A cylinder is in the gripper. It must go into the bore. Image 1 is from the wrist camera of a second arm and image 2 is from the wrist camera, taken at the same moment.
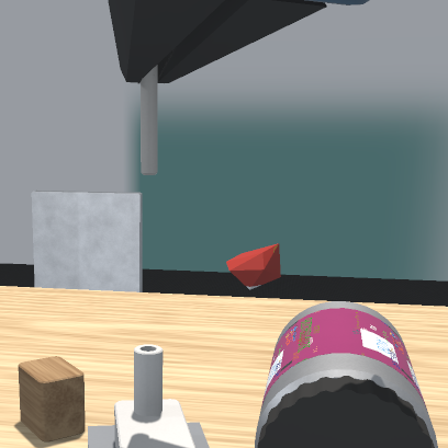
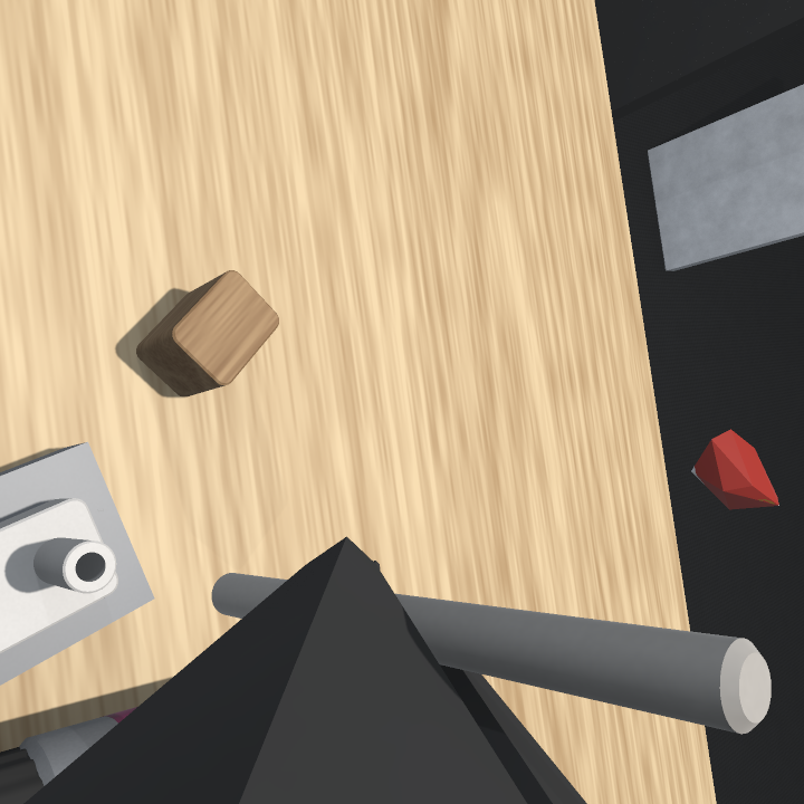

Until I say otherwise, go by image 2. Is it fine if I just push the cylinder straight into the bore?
Yes. It's lined up and straight, so guide it straight in.
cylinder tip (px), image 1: (149, 174)
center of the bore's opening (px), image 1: (148, 348)
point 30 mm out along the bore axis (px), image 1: (148, 264)
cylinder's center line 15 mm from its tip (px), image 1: (149, 127)
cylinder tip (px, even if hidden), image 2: (228, 593)
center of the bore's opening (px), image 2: (90, 567)
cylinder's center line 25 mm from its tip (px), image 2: (331, 611)
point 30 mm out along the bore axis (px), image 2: (146, 577)
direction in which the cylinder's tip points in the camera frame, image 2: [-0.63, 0.12, 0.77]
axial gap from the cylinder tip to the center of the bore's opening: 60 mm
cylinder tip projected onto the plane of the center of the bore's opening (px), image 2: (90, 567)
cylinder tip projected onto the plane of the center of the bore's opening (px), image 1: (148, 348)
